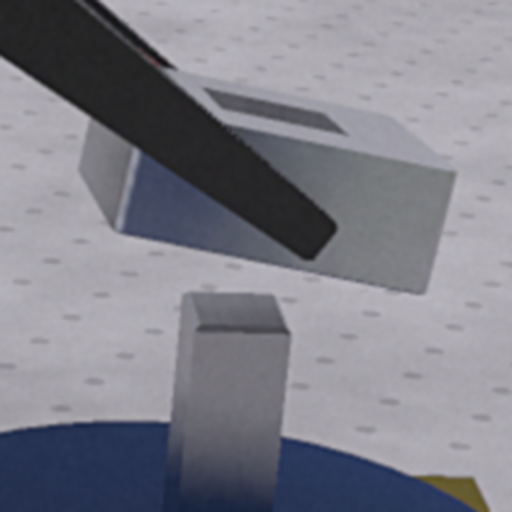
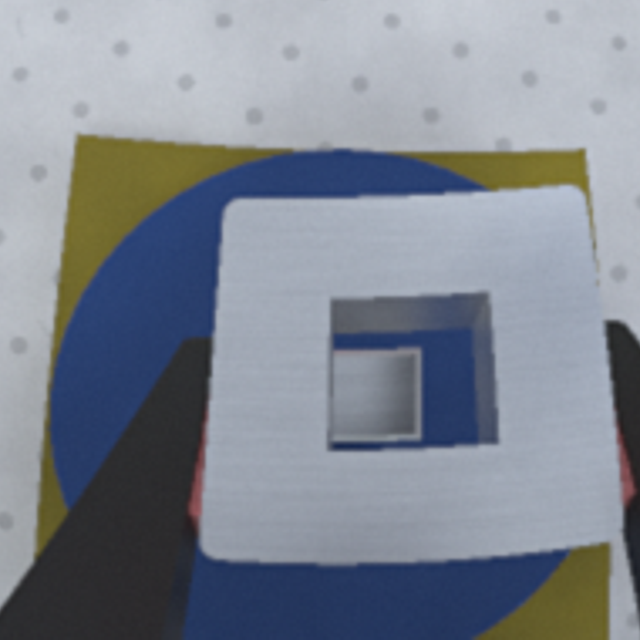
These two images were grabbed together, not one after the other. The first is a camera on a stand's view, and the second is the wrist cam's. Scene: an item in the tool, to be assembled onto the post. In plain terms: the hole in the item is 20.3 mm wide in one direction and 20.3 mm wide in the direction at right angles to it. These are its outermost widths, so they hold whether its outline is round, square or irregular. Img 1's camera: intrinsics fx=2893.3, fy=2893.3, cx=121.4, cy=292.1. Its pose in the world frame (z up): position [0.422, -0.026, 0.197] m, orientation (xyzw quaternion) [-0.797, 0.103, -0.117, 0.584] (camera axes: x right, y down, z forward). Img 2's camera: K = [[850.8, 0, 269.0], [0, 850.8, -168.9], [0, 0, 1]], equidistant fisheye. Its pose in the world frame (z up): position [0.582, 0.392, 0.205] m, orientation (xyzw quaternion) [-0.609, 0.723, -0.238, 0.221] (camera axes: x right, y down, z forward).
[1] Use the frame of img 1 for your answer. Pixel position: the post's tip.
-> (236, 308)
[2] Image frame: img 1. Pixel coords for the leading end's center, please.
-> (245, 230)
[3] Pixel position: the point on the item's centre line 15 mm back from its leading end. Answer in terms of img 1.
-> (267, 137)
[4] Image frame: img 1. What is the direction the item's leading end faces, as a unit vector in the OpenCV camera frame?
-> [-0.23, 0.95, 0.20]
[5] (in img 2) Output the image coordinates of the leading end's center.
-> (404, 396)
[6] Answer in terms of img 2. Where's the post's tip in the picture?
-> (374, 395)
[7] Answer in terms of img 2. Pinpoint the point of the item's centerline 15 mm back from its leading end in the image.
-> (410, 377)
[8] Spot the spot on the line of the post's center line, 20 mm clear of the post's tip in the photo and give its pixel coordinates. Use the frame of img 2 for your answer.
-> (400, 395)
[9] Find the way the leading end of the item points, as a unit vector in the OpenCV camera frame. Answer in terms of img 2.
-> [0.09, 0.74, 0.67]
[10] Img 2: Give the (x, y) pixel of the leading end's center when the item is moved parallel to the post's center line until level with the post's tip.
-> (386, 396)
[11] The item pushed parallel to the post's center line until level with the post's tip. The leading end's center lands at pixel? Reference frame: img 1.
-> (236, 313)
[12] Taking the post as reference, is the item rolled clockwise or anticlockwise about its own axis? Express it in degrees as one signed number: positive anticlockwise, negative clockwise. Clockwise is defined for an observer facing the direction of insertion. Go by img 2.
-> 0
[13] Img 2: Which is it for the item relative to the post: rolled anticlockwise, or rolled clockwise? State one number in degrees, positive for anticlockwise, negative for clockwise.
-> 0
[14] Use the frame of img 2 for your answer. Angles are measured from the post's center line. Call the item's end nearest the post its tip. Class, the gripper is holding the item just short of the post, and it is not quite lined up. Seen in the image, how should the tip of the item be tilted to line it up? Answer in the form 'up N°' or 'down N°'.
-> up 10°
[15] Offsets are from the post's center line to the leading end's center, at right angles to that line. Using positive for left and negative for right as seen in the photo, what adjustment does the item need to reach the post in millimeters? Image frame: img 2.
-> +1.9 mm
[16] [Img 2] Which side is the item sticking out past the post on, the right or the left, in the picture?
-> right
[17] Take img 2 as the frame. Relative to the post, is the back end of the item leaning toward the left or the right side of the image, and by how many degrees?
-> Toward the left side, 8 degrees
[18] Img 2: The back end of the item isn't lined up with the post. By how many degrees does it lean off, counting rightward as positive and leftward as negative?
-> -8°
